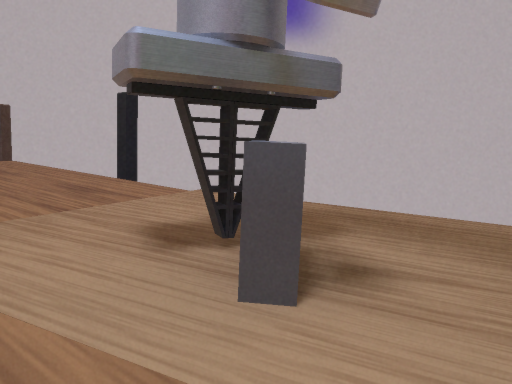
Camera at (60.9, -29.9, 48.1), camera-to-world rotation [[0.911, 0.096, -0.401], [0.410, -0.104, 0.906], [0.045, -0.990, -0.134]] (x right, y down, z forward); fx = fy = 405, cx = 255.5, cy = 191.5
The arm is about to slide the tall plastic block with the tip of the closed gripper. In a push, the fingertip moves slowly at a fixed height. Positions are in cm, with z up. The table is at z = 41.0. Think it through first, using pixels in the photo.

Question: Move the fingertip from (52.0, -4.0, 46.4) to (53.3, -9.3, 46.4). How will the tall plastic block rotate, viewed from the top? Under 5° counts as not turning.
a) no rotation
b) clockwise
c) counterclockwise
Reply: Center of mass: (275, 211)
Path: (292, 163) to (282, 168)
The line of the push goes through the center of mass.
That leaves almost no lever to turn it.
Answer: a
